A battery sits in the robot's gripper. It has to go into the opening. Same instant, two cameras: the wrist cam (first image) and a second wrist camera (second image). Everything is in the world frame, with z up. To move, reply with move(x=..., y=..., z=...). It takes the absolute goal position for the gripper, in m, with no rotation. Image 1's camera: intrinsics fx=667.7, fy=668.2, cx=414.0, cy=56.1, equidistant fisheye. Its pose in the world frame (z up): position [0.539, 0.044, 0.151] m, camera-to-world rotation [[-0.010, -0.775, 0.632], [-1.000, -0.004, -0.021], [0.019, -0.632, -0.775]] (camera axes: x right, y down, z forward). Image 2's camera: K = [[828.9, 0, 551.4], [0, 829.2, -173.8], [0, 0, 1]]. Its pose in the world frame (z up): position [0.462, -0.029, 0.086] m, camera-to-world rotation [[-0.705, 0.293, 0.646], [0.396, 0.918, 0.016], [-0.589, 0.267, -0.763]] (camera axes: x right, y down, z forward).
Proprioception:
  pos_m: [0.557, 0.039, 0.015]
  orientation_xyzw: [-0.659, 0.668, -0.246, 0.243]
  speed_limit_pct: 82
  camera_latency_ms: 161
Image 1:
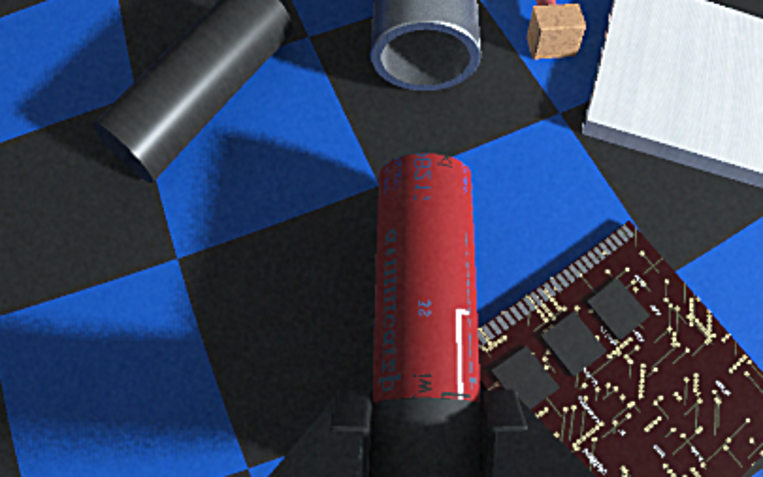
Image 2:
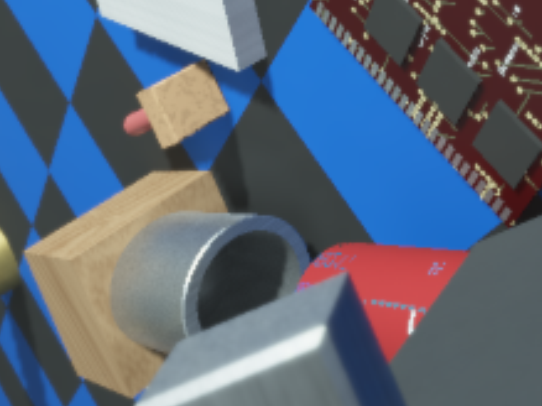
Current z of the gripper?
0.015 m
